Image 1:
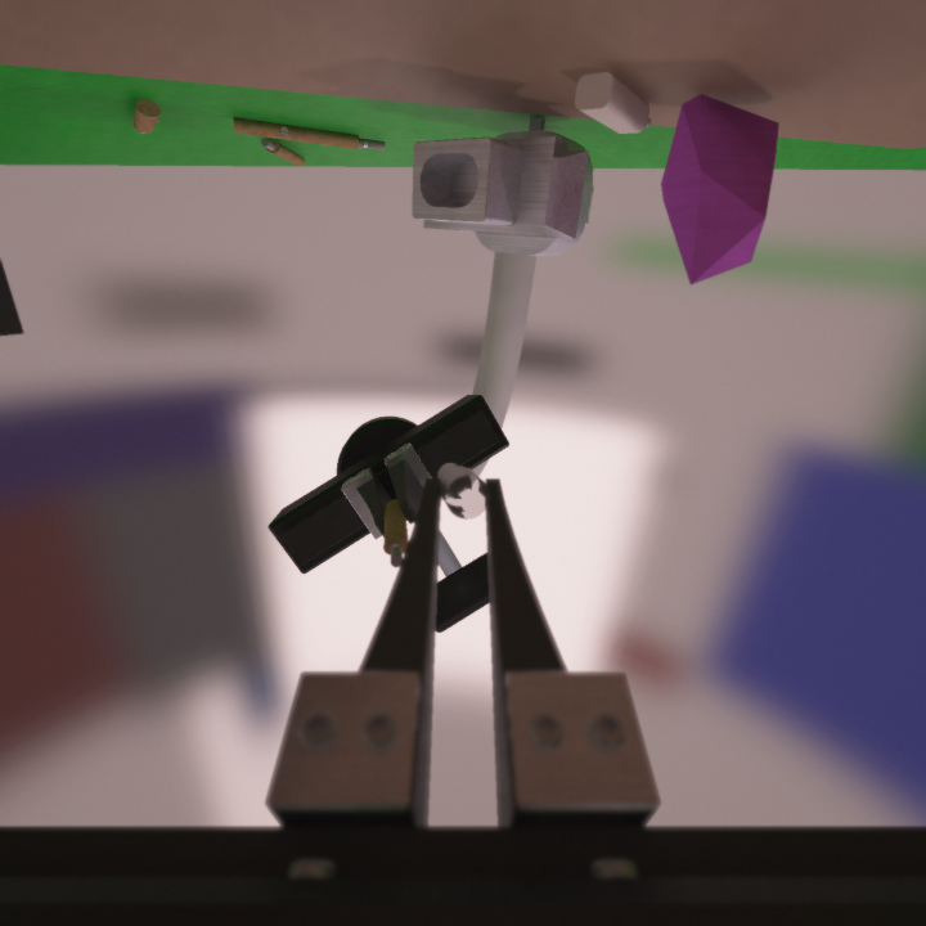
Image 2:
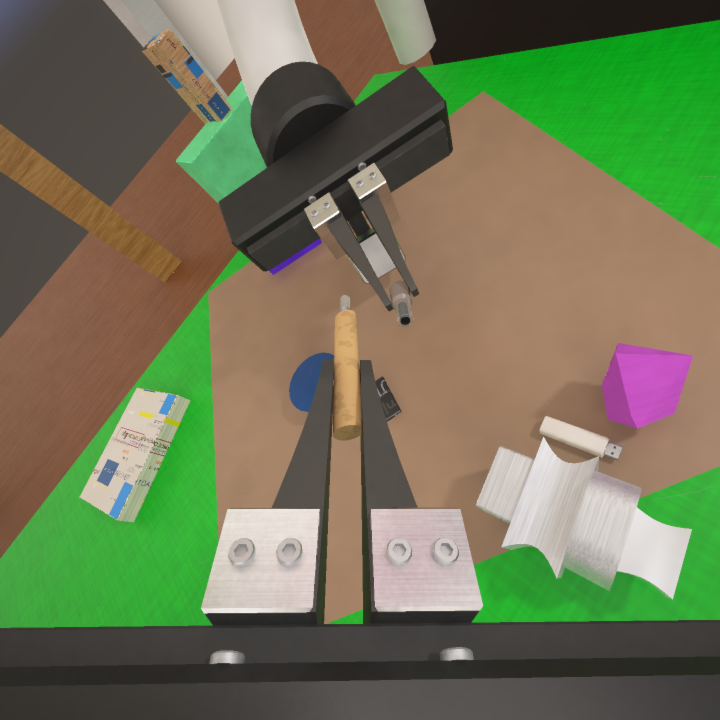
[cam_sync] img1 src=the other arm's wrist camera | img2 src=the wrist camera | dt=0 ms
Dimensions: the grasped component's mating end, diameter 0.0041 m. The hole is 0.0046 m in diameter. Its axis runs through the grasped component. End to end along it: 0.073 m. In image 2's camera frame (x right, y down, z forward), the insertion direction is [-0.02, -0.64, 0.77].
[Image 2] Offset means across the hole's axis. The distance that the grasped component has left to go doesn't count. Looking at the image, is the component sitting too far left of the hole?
Yes

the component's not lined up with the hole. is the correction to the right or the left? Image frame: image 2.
to the right

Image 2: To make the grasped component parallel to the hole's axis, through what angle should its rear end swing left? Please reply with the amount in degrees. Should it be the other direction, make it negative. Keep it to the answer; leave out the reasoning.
1.4

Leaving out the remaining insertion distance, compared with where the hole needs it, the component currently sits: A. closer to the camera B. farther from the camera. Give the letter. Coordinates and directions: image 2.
A

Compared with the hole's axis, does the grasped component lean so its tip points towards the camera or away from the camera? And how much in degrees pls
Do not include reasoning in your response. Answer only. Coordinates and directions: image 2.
towards, 0.2°
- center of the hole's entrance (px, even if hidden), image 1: [450, 475]
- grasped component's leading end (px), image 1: [396, 561]
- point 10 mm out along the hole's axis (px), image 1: [446, 470]
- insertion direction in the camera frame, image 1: [0.17, 0.15, -0.98]
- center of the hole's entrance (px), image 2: [405, 321]
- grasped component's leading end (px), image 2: [345, 298]
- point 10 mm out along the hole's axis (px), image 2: [407, 333]
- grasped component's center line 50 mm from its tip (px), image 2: [346, 377]
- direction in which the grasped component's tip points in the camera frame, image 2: [-0.04, -0.64, 0.76]
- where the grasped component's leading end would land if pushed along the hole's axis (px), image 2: [345, 289]
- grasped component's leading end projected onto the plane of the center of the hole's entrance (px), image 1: [397, 571]

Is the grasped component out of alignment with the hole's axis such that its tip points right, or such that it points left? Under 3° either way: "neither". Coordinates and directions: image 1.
neither
